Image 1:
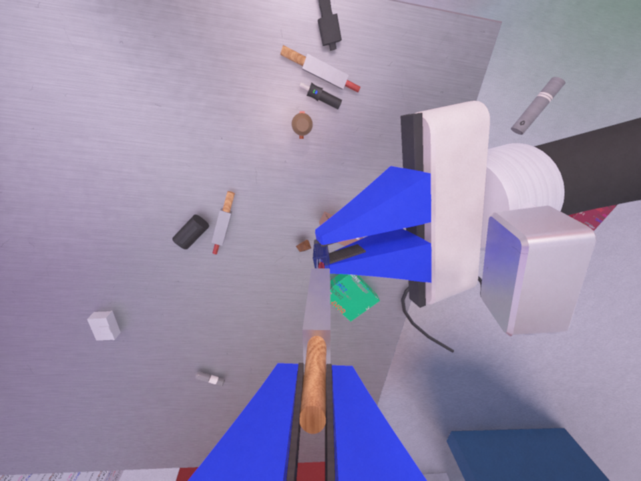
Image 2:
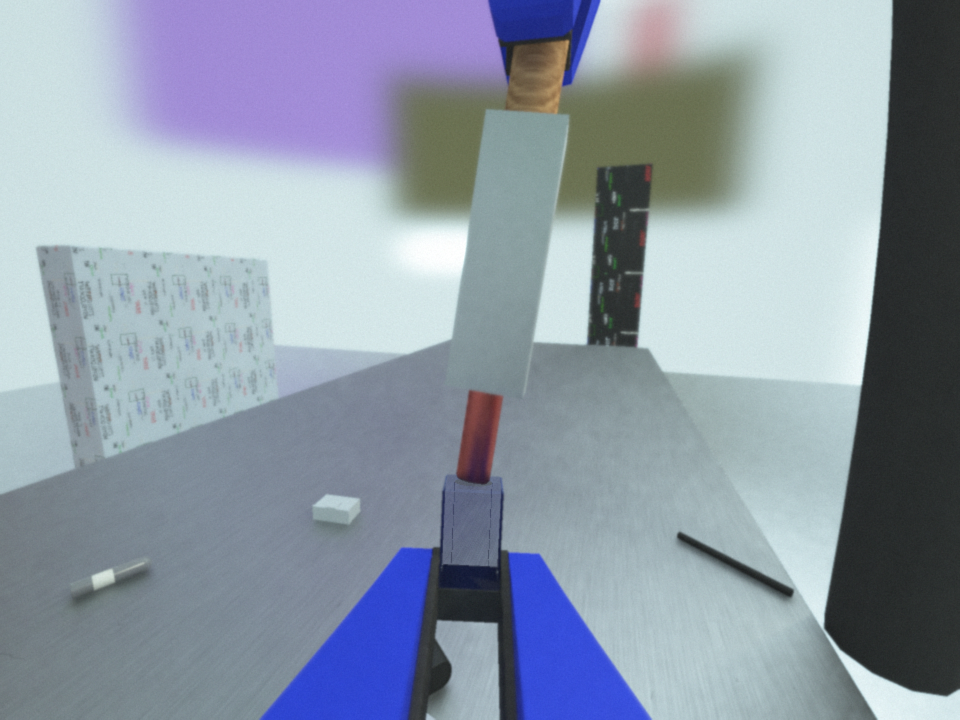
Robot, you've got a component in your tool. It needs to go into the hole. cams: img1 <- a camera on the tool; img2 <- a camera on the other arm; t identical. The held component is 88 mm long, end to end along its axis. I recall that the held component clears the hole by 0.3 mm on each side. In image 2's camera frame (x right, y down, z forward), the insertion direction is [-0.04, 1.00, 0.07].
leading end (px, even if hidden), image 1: x=321, y=266
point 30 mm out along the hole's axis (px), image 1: x=320, y=300
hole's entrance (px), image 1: x=321, y=266
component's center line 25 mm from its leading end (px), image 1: x=320, y=289
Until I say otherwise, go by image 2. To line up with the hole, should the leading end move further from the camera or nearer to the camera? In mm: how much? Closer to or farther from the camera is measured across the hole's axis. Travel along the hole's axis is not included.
0.1 mm further
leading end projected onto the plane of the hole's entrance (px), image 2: x=472, y=482
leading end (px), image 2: x=472, y=479
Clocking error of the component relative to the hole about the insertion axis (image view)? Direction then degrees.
CW 9.5 deg
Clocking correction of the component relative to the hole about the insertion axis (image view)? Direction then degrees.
CCW 9.5 deg
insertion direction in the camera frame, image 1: [0.02, -0.42, 0.91]
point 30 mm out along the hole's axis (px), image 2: x=480, y=318
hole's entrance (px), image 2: x=473, y=482
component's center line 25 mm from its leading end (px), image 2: x=493, y=345
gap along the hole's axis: 0.5 mm
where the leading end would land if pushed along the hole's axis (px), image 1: x=321, y=266
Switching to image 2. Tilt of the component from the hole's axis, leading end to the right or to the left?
left
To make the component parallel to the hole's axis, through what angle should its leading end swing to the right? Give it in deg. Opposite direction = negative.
6.3
